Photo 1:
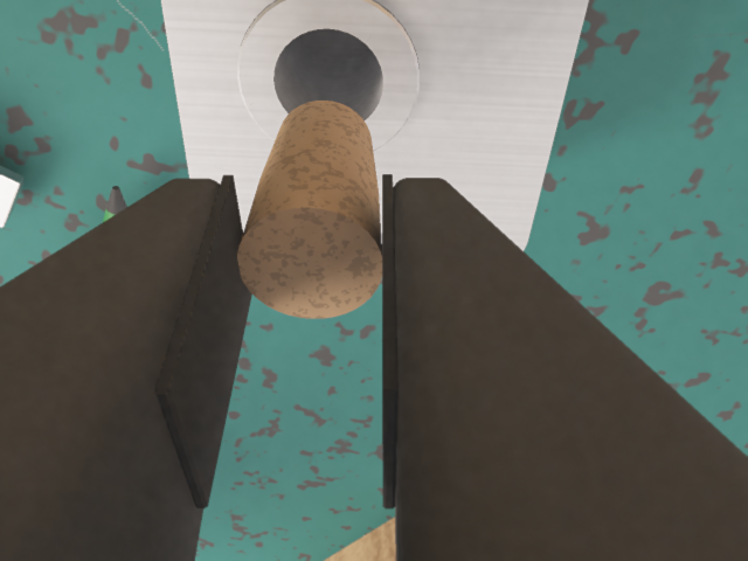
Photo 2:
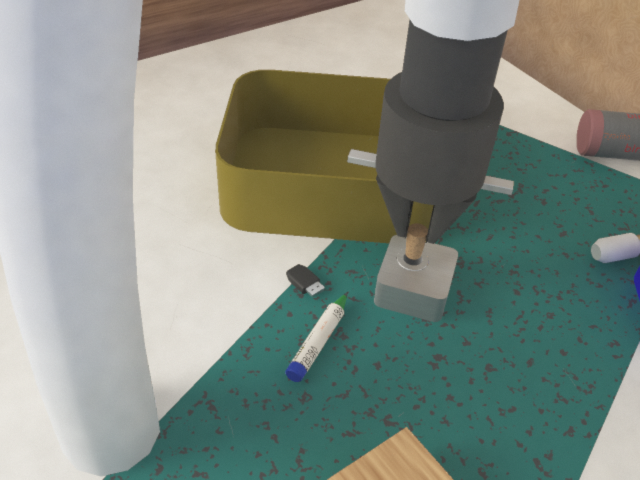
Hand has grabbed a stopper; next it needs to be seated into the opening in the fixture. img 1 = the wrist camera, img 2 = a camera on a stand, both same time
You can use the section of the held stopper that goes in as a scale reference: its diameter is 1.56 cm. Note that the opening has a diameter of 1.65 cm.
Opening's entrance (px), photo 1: [328, 83]
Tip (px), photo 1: [325, 143]
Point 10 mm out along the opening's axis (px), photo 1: [324, 115]
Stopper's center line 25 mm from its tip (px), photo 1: [311, 254]
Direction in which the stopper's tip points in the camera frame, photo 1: [0.01, -0.67, 0.75]
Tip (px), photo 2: [413, 253]
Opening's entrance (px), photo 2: [412, 258]
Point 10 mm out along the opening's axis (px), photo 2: [414, 250]
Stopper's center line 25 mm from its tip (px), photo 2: [417, 232]
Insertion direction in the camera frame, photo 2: [-0.04, 0.71, 0.70]
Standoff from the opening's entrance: 10.2 mm
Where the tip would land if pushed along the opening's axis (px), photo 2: [411, 262]
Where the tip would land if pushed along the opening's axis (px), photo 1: [329, 109]

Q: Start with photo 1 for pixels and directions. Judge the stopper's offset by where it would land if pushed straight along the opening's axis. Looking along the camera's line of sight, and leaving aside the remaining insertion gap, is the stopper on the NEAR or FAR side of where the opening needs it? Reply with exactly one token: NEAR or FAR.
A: FAR

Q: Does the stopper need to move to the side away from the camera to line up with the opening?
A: No

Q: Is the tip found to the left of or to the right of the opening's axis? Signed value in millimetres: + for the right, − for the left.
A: 0.6

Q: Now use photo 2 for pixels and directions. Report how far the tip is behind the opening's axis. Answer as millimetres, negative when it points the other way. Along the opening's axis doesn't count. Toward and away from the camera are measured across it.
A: -4.4
